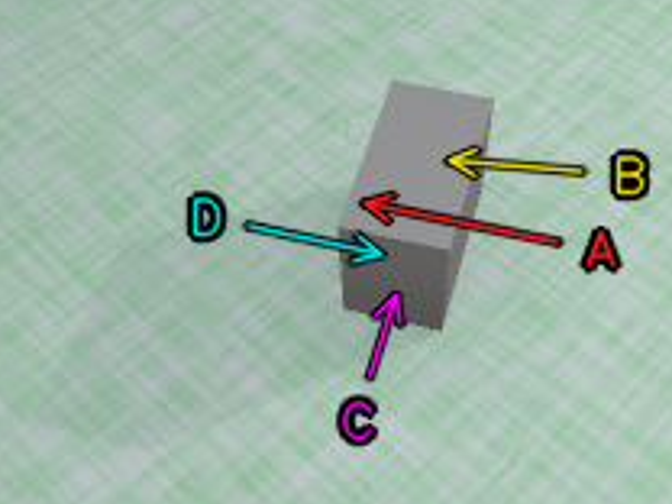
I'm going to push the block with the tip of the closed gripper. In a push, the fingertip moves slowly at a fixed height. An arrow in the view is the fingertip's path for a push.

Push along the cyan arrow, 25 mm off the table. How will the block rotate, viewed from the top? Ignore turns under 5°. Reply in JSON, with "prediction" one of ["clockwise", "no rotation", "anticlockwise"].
{"prediction": "anticlockwise"}
